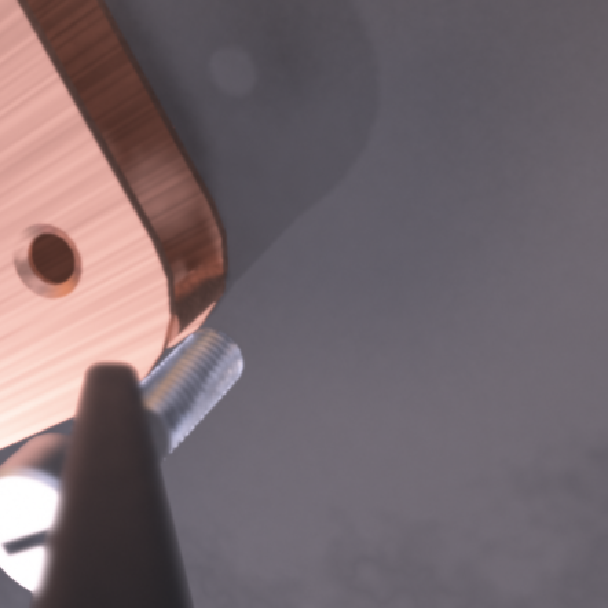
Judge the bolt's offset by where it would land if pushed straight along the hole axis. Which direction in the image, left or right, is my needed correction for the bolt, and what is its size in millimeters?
Left, 27.8 mm
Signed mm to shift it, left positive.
27.8 mm
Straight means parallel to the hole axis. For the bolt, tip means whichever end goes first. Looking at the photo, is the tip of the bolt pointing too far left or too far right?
It's pointing too far right.
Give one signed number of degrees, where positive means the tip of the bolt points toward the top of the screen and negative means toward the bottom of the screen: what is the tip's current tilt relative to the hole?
6
